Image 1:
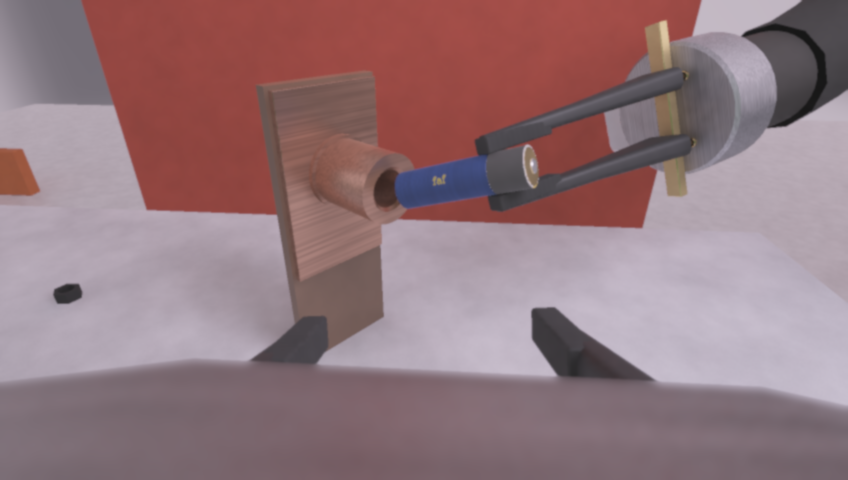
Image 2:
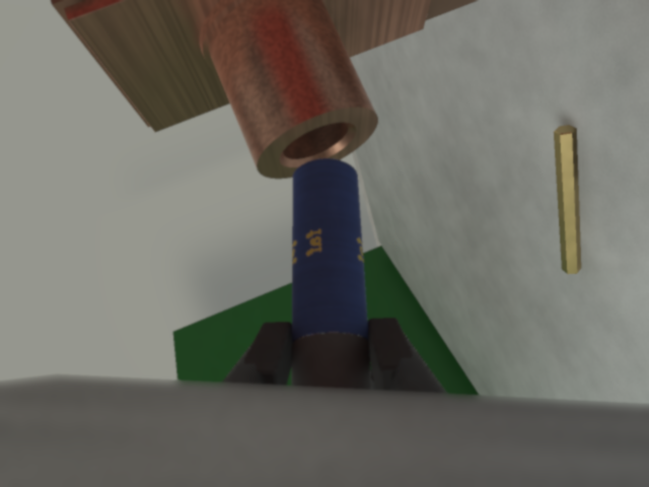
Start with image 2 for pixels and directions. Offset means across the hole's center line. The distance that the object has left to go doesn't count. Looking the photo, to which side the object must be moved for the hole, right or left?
Right

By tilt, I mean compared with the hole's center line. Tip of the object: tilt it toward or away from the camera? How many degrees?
Toward, 19°

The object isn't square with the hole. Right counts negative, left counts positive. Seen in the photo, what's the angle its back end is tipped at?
18°

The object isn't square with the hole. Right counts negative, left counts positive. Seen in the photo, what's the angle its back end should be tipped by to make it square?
-18°

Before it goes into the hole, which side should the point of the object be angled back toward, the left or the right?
It should be angled back toward the left.

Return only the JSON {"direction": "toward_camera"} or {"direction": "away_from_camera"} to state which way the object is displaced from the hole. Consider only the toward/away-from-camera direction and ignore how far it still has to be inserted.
{"direction": "toward_camera"}

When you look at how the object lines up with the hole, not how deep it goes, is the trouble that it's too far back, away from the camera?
No

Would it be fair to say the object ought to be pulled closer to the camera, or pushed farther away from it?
pushed
